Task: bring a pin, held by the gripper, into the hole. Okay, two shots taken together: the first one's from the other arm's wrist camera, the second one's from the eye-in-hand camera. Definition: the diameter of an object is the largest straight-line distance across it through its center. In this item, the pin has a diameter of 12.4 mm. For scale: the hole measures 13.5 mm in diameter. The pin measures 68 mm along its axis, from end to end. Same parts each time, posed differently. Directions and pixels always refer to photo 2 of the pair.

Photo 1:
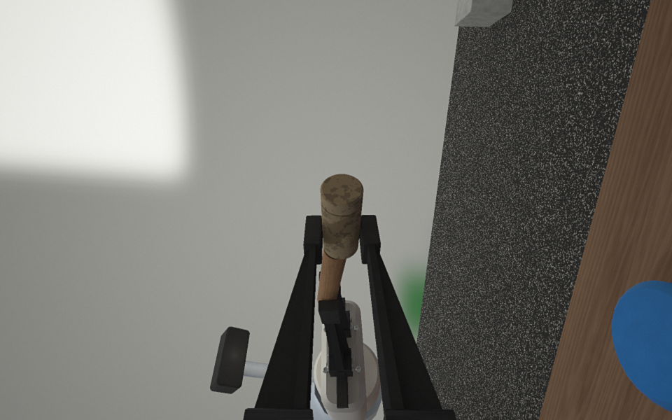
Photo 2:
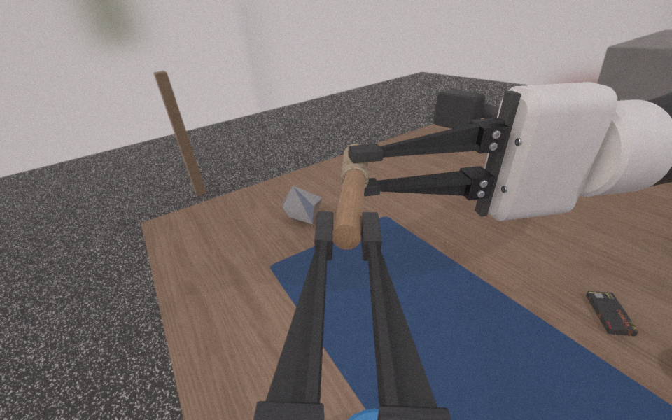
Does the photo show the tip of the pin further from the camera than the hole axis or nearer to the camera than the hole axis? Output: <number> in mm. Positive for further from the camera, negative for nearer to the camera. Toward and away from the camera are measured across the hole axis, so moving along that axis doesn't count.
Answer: -2.3
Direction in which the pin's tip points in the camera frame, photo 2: [0.13, -0.44, 0.89]

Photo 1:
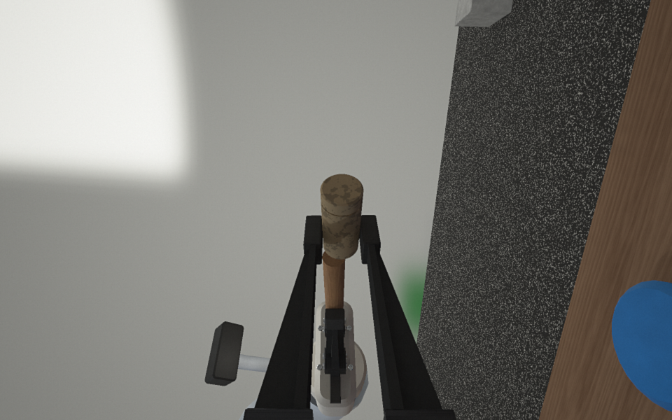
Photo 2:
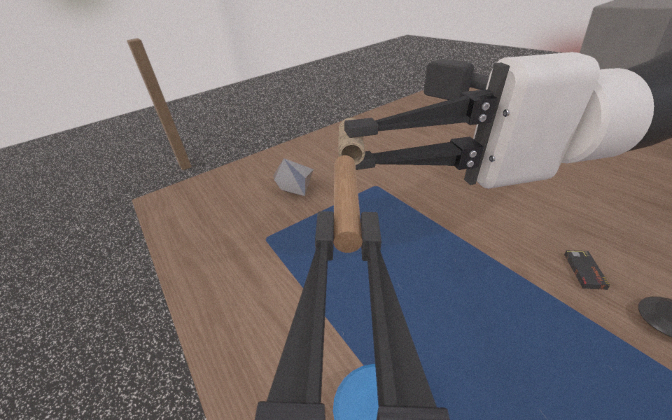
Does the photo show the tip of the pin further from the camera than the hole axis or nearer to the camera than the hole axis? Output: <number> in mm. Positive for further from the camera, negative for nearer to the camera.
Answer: -3.6
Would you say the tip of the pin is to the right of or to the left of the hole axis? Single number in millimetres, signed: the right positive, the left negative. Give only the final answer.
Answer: -4.5
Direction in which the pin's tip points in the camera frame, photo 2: [0.02, -0.60, 0.80]

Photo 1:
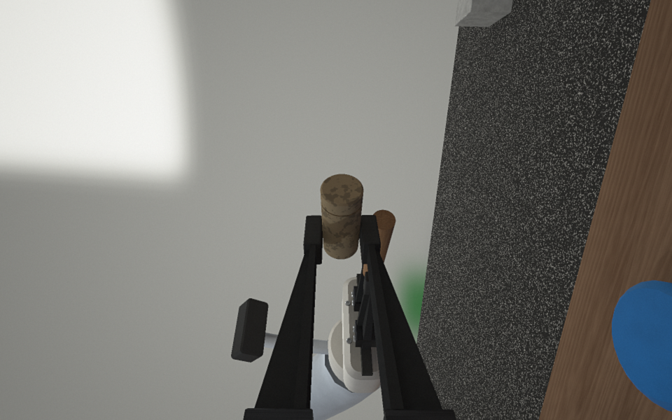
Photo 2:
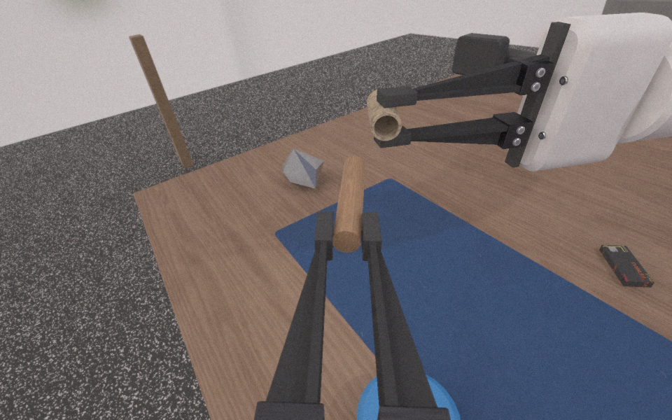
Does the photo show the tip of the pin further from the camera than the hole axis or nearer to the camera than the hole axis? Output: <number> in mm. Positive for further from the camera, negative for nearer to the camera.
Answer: 19.2
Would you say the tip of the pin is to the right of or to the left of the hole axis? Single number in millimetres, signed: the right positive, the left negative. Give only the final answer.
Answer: -20.6
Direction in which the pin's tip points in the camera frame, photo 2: [0.12, -0.59, 0.80]

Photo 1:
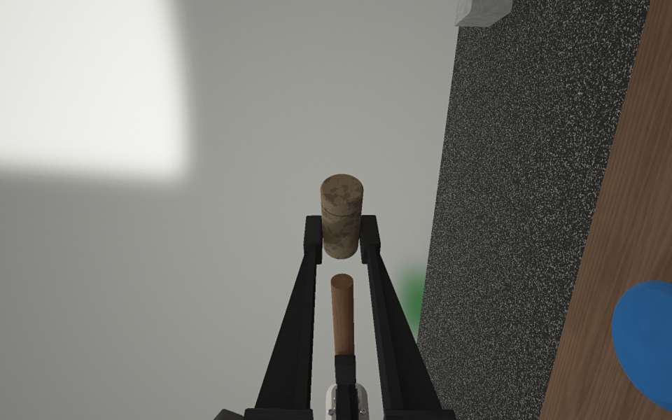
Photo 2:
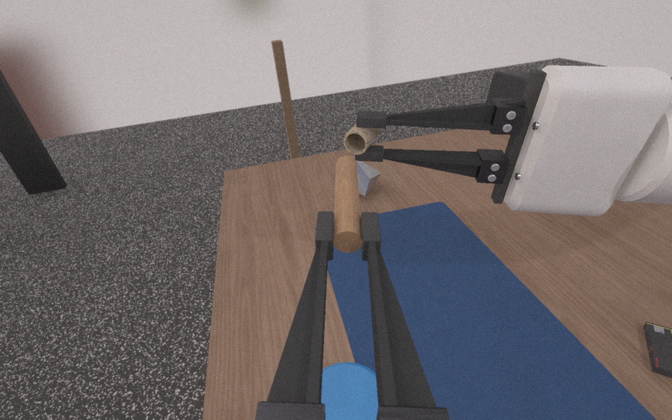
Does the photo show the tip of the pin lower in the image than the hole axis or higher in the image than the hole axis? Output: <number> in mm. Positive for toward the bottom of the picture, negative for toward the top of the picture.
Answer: 0.9
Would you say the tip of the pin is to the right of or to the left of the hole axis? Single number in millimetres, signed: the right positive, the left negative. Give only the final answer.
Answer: 4.8
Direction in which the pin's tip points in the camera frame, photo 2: [0.04, -0.59, 0.80]

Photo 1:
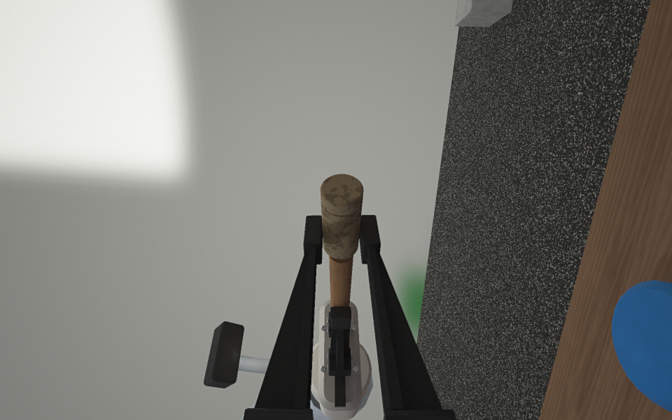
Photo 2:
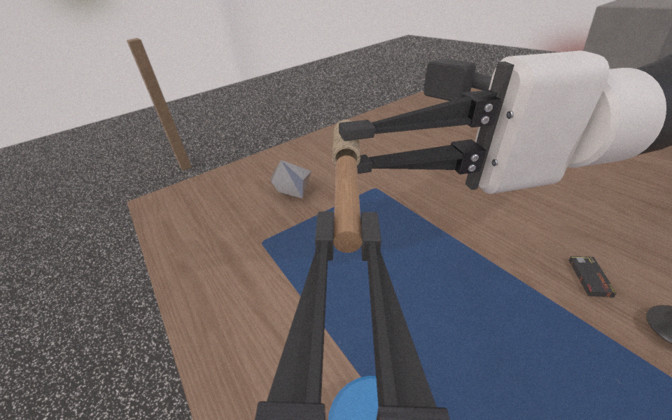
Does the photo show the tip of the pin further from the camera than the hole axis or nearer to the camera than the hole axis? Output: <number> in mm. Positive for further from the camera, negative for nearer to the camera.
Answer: 0.4
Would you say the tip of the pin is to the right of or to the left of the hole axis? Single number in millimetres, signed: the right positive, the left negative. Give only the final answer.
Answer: 0.0
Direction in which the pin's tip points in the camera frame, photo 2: [0.04, -0.59, 0.80]
